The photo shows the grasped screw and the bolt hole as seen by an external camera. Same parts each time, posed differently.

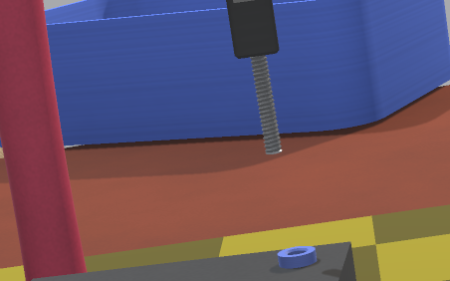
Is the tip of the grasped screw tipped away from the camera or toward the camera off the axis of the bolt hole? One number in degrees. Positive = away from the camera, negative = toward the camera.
1
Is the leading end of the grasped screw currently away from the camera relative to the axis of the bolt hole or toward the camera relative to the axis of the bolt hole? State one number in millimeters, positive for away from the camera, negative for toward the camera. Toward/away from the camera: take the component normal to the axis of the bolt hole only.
0.0
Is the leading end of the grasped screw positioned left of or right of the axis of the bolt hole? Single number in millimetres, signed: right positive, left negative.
-1.3
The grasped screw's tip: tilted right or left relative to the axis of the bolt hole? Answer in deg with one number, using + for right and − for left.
1
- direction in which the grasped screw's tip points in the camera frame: [0.14, 0.97, 0.19]

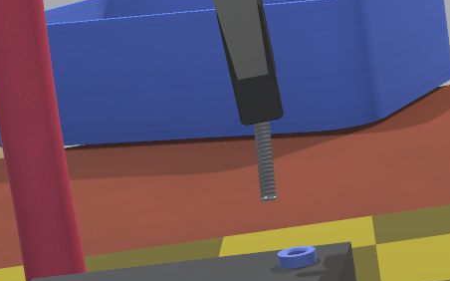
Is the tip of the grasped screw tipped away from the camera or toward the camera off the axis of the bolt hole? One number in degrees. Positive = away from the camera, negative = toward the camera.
-21
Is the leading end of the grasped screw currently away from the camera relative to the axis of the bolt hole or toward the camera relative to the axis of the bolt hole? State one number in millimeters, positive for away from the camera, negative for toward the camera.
-2.7
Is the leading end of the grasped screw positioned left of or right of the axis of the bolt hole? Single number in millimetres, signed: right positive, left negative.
-3.4
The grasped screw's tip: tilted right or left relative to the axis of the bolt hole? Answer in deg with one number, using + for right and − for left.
-3
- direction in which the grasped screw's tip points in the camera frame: [0.11, 0.98, -0.19]

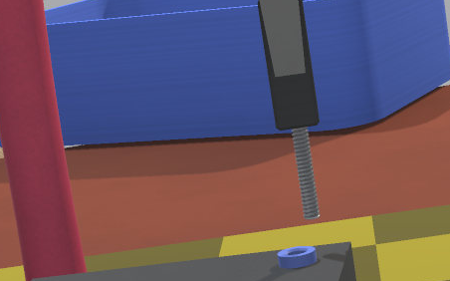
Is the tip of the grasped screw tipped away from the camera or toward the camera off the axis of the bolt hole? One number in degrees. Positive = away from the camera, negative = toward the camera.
3
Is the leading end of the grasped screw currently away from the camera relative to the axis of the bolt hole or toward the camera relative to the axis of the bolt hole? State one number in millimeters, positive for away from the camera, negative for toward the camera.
4.2
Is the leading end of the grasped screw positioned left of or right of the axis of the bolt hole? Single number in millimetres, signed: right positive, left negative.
3.6
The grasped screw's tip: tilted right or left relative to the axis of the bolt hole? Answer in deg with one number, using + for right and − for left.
0
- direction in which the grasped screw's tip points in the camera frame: [0.12, 0.97, 0.23]

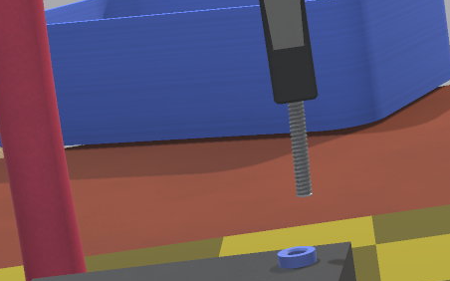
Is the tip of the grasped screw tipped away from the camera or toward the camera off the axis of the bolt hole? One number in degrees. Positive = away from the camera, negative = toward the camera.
0
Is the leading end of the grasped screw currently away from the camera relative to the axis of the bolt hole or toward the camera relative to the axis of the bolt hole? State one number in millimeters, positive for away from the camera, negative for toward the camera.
2.0
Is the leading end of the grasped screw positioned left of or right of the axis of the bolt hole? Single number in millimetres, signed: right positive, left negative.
2.8
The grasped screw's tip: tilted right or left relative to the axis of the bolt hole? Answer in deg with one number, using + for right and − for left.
-3
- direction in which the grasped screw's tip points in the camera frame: [0.08, 0.98, 0.18]

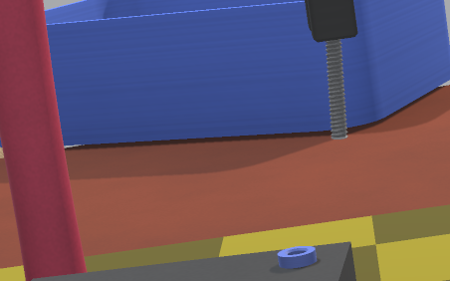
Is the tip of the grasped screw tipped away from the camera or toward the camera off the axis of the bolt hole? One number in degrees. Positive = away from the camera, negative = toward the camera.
0
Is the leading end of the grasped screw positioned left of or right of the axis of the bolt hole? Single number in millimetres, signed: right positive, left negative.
10.2
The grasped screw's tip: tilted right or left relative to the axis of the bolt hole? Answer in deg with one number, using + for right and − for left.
-4
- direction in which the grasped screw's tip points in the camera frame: [0.05, 0.98, 0.17]

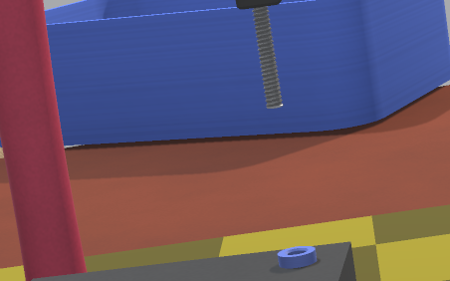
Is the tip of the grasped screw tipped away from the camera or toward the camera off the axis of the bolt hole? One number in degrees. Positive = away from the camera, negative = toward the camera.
0
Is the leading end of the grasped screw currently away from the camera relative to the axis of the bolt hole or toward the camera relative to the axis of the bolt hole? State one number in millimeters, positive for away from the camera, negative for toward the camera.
0.0
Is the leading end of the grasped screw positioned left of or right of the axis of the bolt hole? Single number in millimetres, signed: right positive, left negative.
0.0
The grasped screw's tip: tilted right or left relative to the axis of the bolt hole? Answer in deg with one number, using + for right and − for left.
0
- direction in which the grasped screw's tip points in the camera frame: [0.12, 0.98, 0.18]

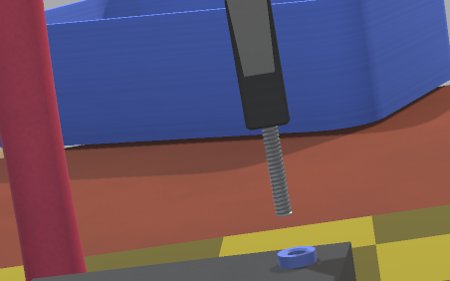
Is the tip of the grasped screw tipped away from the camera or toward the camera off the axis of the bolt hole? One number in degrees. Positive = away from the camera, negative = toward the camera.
3
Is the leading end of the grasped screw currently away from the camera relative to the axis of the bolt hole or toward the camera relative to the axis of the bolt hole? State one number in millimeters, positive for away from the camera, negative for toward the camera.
1.2
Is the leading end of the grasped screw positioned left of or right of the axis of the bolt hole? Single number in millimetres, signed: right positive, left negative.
-1.1
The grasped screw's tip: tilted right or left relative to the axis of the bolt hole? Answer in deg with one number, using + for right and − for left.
1
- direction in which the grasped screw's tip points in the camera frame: [0.13, 0.96, 0.24]
